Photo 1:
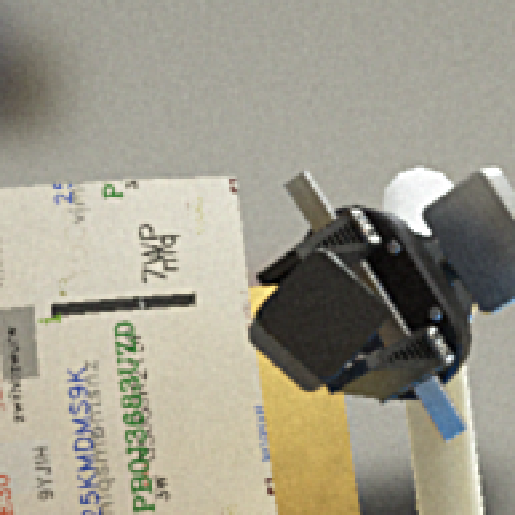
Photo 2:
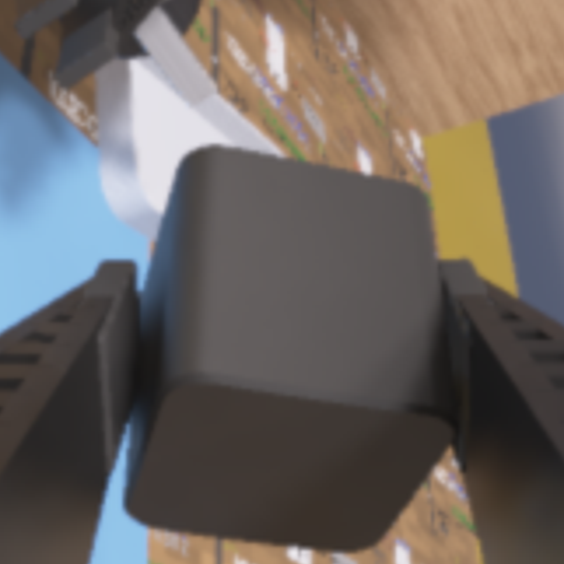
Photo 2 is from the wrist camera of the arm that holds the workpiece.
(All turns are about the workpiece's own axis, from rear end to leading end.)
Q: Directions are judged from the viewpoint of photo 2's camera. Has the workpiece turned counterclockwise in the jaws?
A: No

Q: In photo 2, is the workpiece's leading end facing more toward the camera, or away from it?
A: Away
